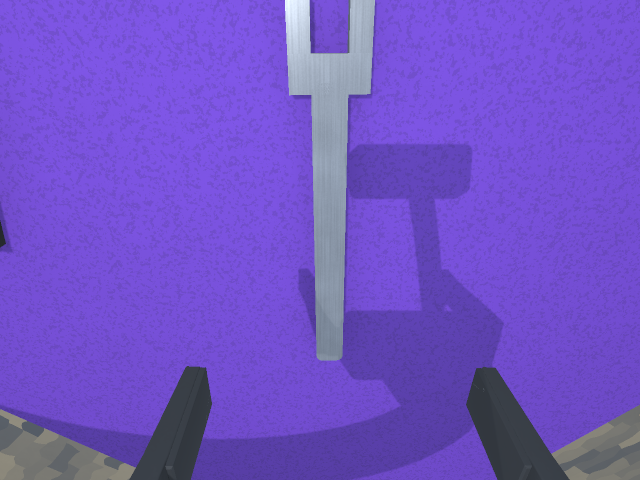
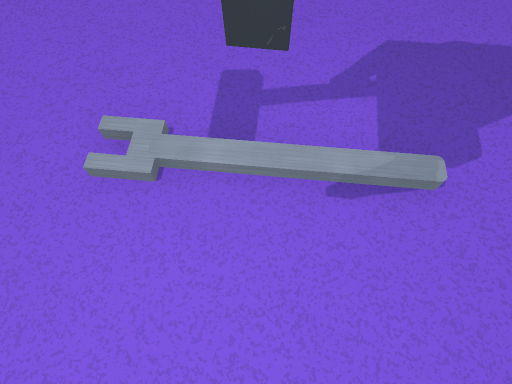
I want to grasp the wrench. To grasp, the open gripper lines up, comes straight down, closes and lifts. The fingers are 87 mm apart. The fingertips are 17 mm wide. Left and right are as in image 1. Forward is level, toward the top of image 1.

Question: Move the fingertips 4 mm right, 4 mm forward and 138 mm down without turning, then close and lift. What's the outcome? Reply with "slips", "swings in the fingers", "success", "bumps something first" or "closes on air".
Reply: success

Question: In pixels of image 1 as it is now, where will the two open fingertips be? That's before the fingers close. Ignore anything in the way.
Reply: (267, 210) and (400, 211)

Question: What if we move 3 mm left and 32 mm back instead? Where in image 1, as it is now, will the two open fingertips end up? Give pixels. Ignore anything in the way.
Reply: (213, 446) and (447, 446)

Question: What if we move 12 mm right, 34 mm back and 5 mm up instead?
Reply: (252, 462) and (490, 462)

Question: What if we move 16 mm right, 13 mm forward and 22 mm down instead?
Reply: (263, 312) and (498, 313)
